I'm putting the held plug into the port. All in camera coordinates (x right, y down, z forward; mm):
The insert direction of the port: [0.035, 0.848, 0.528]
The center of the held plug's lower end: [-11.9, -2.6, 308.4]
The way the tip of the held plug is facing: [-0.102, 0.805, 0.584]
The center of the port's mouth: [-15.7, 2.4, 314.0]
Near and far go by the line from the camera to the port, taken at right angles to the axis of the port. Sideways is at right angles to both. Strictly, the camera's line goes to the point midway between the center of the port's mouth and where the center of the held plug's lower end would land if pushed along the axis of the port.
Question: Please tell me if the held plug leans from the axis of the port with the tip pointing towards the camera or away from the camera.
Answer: Away

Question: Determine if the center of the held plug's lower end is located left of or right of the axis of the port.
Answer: Right

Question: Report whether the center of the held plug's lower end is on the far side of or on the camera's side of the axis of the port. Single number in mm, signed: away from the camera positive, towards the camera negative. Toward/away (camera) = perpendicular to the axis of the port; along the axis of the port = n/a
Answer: -2.4

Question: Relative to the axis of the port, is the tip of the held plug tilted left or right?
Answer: Left
